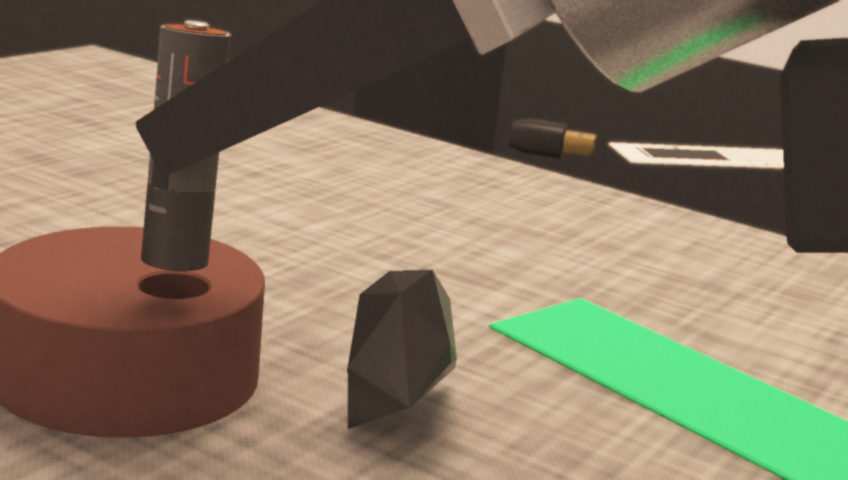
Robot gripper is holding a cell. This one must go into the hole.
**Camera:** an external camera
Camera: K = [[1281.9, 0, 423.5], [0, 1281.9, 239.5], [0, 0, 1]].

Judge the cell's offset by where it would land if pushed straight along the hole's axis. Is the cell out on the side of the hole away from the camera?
No
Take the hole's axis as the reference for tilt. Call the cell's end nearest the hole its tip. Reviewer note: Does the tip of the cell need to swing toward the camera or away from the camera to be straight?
The tip needs to swing 6° away from the camera.
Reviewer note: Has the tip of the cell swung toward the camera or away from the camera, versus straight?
The tip has swung 6° toward the camera.
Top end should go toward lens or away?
toward
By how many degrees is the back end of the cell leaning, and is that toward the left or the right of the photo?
3°, toward the right.
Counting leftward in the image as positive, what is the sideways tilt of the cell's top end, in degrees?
-3°
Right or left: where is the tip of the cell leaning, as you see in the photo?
left
